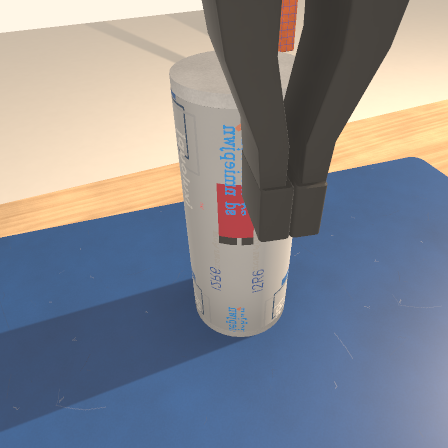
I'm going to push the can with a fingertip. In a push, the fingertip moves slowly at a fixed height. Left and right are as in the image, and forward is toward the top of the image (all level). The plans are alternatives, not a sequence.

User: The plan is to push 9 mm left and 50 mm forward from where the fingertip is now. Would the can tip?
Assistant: Yes

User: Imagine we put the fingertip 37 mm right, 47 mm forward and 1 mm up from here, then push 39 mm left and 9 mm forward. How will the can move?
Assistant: It starts to tip over.
